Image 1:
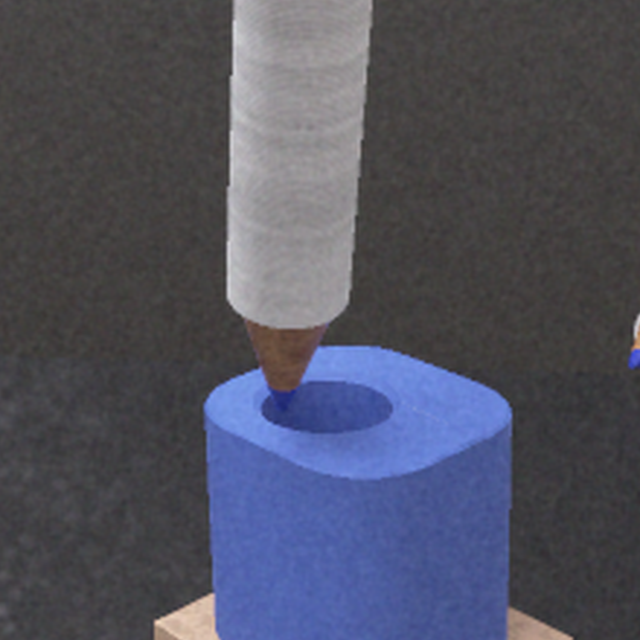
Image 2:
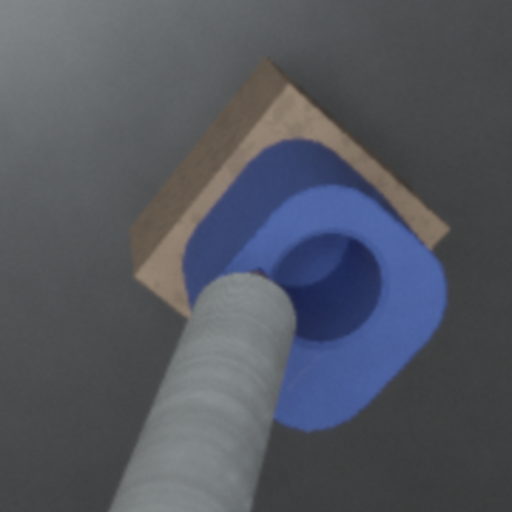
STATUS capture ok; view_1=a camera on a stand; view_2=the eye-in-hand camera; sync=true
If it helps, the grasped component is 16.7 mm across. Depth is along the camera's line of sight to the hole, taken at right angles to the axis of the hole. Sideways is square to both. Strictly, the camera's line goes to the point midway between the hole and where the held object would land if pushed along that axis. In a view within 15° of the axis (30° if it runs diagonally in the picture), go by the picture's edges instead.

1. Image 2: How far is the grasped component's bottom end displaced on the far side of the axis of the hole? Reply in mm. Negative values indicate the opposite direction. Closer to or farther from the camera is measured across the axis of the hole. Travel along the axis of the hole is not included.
-10.4

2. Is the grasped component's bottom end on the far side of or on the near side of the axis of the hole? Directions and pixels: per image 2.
Near side

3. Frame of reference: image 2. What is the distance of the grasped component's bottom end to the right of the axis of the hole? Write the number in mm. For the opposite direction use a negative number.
-9.1

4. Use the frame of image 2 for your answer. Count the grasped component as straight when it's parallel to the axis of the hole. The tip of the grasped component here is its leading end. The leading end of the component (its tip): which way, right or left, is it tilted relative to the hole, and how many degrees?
Right, 15°

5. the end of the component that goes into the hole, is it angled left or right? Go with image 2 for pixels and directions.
right
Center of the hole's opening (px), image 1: [326, 400]
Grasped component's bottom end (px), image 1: [281, 408]
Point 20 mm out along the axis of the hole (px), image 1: [323, 277]
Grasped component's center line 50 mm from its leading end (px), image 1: [297, 106]
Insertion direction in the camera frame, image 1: [0.07, 0.94, 0.33]
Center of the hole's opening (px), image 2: [327, 291]
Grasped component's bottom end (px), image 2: [259, 272]
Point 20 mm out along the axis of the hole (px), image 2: [347, 328]
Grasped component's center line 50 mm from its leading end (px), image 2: [214, 410]
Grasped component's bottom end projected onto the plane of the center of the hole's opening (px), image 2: [256, 264]
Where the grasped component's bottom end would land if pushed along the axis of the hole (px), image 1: [282, 437]

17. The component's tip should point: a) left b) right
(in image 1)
b

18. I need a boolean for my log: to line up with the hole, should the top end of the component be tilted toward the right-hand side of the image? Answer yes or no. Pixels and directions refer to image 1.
no
